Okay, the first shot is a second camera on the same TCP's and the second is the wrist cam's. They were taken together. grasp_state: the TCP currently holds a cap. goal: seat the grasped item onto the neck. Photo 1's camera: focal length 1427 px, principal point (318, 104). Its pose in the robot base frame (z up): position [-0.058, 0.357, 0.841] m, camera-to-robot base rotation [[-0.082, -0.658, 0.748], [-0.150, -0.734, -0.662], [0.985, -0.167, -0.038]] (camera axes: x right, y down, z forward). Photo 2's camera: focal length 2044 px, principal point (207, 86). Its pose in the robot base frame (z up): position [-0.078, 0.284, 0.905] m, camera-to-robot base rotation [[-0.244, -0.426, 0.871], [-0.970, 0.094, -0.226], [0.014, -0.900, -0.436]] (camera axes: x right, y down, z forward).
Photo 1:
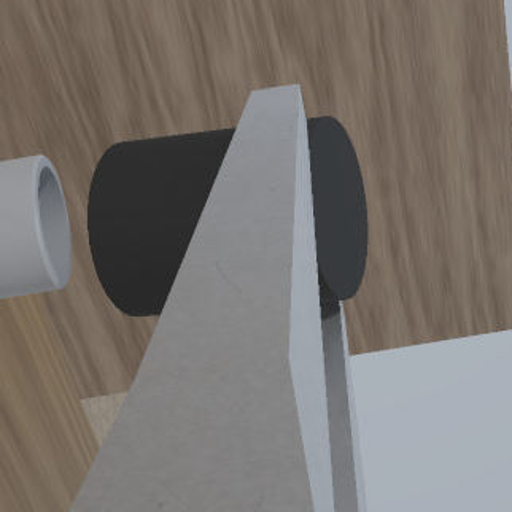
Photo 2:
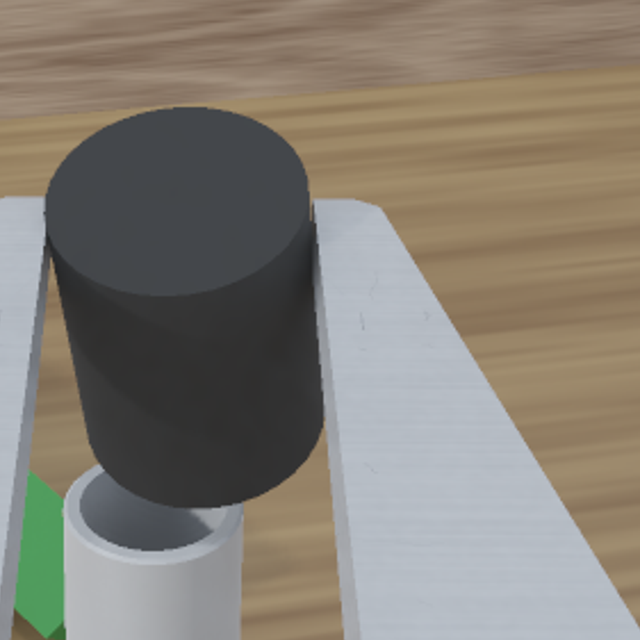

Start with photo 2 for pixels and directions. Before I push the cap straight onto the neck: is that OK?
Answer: Not yet. Tilt the cap's back end 6° to the right and 16° further from the camera, pivoting on its leading end. Move the cap 4 mm to the left and 3 mm nearer to the camera. Then push it straight on.
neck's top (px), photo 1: (54, 221)
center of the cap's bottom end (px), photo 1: (128, 229)
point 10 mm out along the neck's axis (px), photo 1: (148, 205)
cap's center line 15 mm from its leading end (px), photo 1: (259, 215)
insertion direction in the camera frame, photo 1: [-0.99, 0.17, 0.04]
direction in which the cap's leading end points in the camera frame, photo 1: [-0.94, 0.12, 0.33]
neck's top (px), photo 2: (153, 503)
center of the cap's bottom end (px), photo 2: (205, 412)
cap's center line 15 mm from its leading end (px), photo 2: (187, 281)
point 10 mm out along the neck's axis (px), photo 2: (153, 396)
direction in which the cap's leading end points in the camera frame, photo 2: [0.09, 0.74, 0.66]
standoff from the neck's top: 7 mm
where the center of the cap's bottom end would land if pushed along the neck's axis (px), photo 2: (204, 484)
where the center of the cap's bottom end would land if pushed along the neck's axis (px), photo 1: (66, 239)
